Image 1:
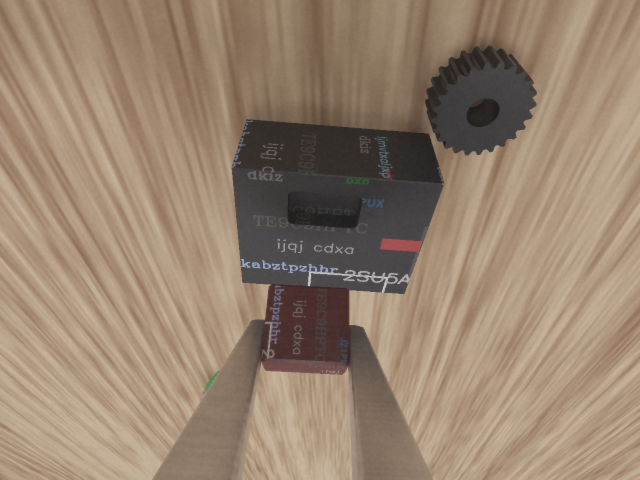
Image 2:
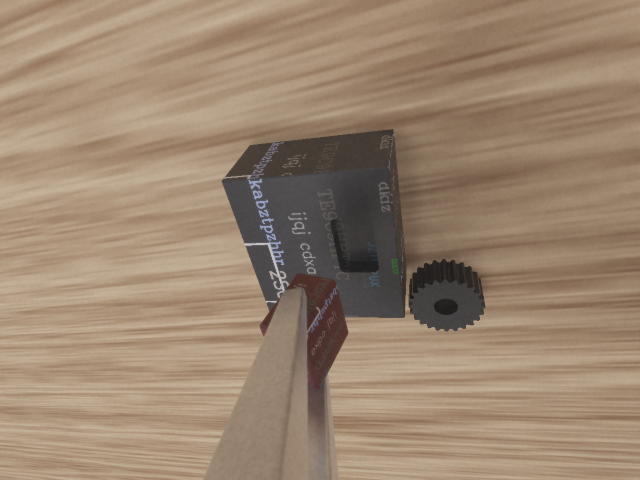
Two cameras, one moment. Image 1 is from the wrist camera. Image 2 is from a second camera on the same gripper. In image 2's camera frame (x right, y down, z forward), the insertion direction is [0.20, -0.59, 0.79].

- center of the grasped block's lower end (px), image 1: [308, 293]
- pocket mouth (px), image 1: [323, 210]
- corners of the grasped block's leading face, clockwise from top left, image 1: [270, 284], [347, 288], [343, 302], [273, 299]
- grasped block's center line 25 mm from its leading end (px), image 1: [304, 366]
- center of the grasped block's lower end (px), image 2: [324, 303]
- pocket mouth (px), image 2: [355, 246]
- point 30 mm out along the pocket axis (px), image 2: [345, 294]
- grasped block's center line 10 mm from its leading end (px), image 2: [311, 323]
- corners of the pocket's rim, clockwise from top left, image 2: [329, 219], [371, 216], [379, 272], [340, 272]
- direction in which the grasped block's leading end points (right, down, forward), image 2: [0.44, -0.58, 0.68]
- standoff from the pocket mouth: 38.5 mm
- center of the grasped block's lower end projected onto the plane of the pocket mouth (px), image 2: [340, 239]
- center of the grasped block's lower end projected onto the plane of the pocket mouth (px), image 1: [313, 220]
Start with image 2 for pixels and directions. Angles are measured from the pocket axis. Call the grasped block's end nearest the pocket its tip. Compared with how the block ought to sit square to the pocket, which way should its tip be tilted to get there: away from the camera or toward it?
Away from the camera
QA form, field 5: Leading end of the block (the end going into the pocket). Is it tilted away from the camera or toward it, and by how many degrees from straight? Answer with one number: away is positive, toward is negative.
-6°
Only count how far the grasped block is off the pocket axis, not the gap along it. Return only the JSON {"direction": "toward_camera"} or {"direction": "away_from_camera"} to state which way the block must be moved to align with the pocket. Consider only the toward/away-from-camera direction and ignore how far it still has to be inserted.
{"direction": "away_from_camera"}
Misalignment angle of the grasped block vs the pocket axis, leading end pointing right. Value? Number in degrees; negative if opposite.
+14
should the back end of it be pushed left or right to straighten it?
right
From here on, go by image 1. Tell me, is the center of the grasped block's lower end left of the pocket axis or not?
yes
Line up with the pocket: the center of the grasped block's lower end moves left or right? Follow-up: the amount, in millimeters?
right, 4.3 mm
